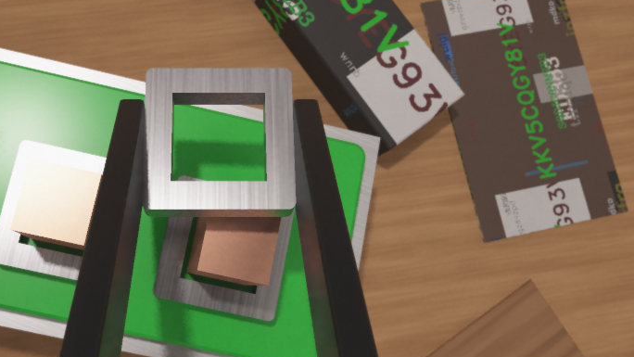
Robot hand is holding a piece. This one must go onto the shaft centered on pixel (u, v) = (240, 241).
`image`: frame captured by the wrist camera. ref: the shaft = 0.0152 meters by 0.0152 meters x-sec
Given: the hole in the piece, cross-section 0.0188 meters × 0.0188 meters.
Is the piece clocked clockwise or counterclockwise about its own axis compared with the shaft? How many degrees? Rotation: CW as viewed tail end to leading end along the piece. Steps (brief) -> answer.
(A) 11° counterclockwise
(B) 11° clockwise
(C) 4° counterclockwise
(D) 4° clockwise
Across its leading end, its midline runs from (146, 146) to (290, 146)
Matched to the shaft, that would run from (148, 133) to (289, 160)
So it's rolled about 11° counterclockwise
Answer: A

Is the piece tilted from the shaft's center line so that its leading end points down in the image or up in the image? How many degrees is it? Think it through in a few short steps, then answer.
Leading end at (218, 146)
10 mm back along its center line: (218, 130)
If it were straight, that would be at (224, 137)
The difference has a component of 7.4 px up in the image
At about 5.04 px/mm, that's 7.4 / 5.04 = 1.5 mm
Its tail end leans asin(1.5 / 10) = 9° that way, so its leading end points down in the image
Answer: Down, 9°

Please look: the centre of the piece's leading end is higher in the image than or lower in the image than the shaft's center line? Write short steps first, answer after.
Leading end at (218, 146), shaft at (240, 241)
Gap along the axis ≈ 4.9 mm
Pushed straight on, it lands at (216, 150)
Its miss has a component of 90.5 px up in the image
Scale that way ≈ 4.7 px/mm
Offset = 90.5 / 4.7 = 19.3 mm
Answer: Higher
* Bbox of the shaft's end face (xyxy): [197, 198, 281, 285]
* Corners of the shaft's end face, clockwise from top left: (212, 198), (281, 214), (268, 285), (197, 270)
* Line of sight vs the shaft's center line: 9°
